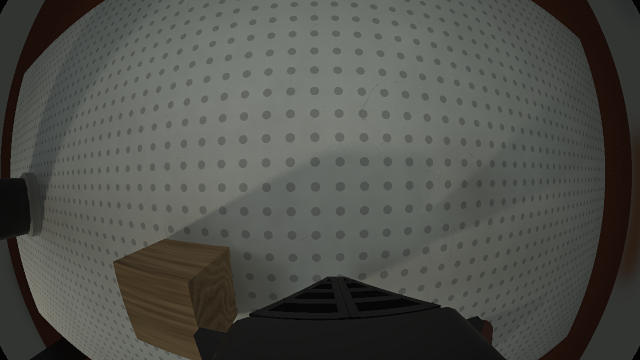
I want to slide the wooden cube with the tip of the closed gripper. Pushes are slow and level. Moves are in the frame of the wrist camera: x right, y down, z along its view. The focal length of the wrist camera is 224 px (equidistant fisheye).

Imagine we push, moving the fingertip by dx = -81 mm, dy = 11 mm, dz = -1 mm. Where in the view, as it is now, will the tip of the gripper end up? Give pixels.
[193, 294]

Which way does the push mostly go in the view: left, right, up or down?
left

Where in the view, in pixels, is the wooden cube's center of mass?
[180, 295]

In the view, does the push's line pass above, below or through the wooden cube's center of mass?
Through it

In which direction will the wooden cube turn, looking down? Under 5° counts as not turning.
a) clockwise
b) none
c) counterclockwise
b
